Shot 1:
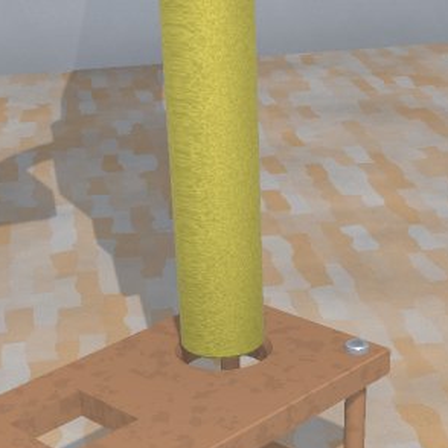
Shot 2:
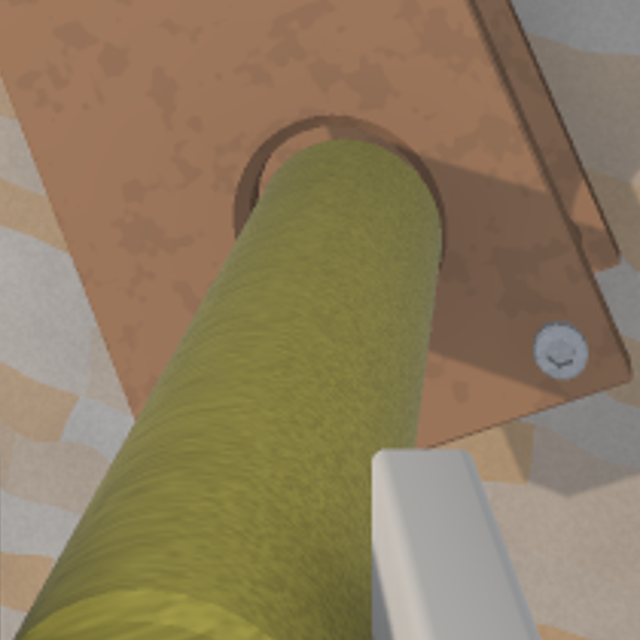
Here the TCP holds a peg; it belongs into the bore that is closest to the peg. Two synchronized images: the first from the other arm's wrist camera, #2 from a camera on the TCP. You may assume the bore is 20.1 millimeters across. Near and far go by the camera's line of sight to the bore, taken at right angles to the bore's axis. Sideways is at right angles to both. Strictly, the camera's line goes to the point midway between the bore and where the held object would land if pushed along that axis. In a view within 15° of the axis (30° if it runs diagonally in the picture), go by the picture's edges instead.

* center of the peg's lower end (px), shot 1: (223,343)
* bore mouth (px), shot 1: (223,347)
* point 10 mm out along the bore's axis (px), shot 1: (222,308)
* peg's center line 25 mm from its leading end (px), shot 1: (218,241)
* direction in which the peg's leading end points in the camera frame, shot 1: [0.06, 0.87, 0.49]
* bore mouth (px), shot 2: (338,223)
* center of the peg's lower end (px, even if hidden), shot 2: (349,229)
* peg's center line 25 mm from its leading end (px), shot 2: (323,309)
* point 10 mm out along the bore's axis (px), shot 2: (324,251)
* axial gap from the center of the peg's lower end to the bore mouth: 0.5 mm
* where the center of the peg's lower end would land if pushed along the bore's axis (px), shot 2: (350,228)
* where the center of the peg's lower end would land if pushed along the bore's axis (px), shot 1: (223,345)
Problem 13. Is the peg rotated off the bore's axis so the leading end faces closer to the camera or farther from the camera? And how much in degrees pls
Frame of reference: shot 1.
2.0 degrees closer
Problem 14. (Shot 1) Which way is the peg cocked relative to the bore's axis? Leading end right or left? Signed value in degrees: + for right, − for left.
+0.7
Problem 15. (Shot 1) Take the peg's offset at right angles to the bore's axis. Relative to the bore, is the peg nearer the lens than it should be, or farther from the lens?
Farther
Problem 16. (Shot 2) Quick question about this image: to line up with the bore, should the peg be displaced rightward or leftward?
It should be displaced leftward.
